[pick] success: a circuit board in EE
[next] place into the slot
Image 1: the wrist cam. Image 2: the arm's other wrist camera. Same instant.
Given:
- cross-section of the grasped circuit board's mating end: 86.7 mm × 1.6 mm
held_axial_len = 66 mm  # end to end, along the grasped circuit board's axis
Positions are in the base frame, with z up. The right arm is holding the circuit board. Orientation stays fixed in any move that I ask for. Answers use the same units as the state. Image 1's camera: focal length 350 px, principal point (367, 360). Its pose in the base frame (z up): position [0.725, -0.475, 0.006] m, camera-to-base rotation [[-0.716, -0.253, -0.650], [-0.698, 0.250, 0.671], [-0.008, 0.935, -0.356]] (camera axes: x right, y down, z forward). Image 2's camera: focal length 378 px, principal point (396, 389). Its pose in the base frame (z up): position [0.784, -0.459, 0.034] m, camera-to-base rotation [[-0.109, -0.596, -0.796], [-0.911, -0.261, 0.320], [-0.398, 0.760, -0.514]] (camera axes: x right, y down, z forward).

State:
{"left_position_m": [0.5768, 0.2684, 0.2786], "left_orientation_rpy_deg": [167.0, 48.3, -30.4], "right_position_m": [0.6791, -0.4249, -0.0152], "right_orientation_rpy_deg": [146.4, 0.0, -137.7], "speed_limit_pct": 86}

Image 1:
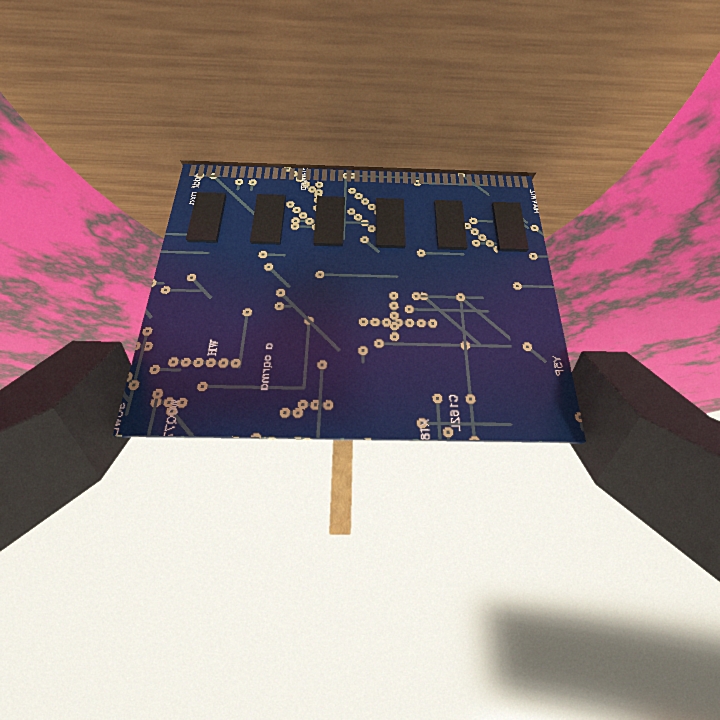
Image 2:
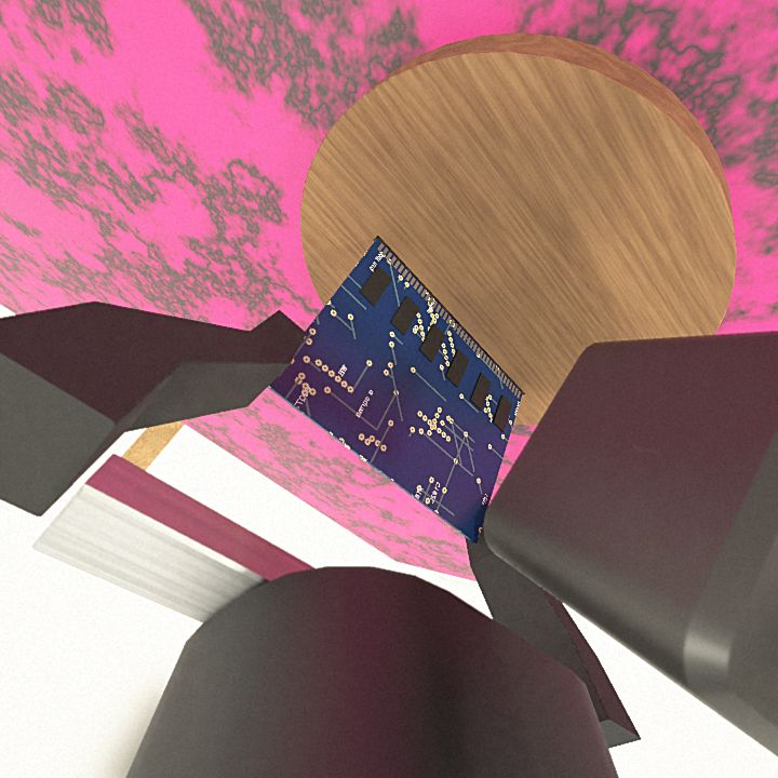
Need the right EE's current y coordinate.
-0.4249

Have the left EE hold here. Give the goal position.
[0.5768, 0.2684, 0.2786]
